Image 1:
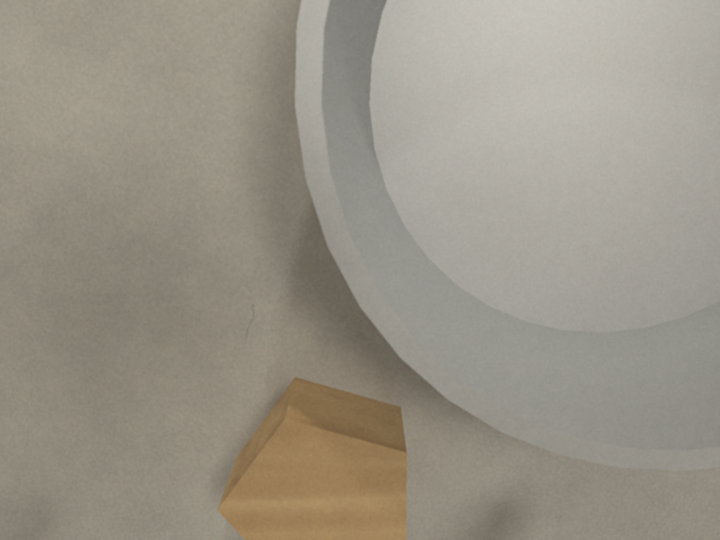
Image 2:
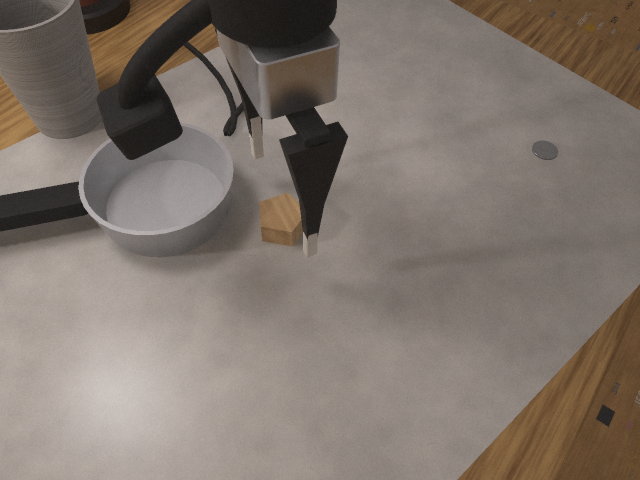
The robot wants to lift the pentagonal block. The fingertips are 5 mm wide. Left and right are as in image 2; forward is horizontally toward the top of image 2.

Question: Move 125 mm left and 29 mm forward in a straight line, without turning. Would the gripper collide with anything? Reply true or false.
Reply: true
